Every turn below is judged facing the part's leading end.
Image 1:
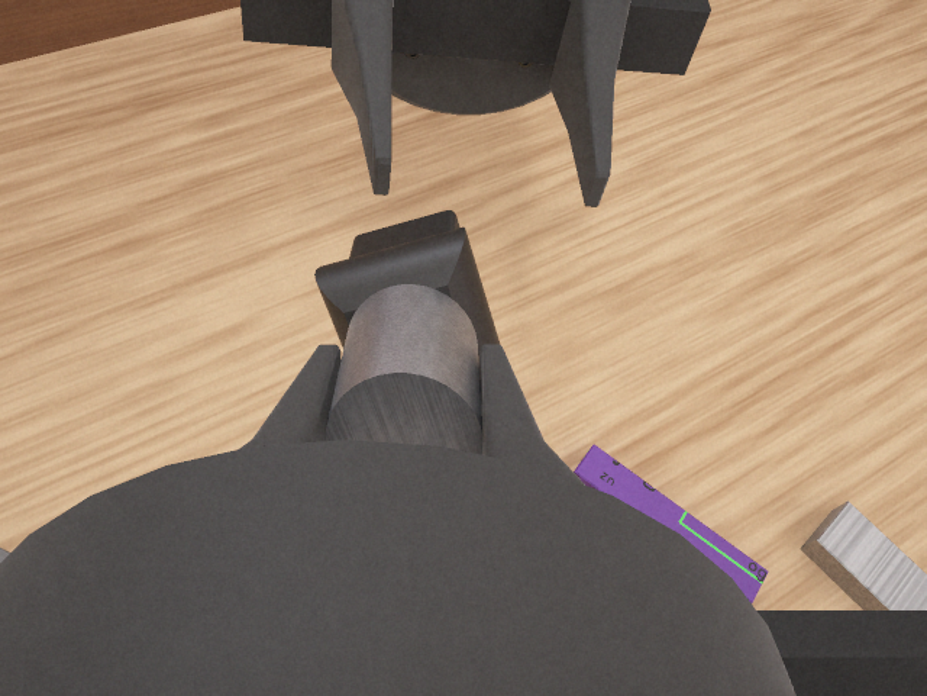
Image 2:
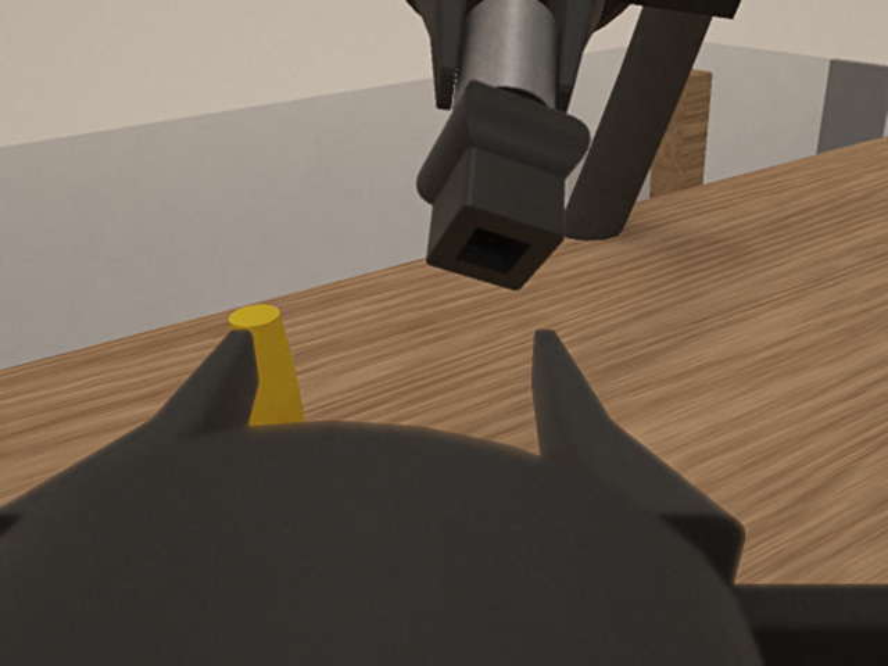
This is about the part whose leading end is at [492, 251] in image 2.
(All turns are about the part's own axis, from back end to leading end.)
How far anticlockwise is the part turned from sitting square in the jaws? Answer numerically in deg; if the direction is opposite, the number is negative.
-16

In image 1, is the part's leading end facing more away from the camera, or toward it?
Away

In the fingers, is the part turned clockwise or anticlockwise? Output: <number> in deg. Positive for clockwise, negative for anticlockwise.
+16

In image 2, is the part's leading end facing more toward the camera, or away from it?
Toward
